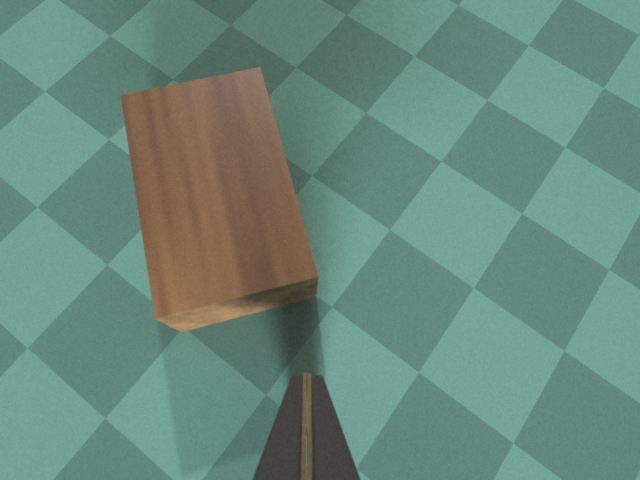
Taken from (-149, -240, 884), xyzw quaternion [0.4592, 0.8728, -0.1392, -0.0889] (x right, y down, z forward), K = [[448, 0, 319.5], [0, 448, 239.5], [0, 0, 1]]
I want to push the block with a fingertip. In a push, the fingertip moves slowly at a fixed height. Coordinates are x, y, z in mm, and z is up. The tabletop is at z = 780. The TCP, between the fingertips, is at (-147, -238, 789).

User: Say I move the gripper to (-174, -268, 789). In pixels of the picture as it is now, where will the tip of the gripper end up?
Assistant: (267, 226)

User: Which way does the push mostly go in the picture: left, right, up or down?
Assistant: up

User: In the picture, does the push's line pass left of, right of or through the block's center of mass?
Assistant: Right of it

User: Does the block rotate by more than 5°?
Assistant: Yes
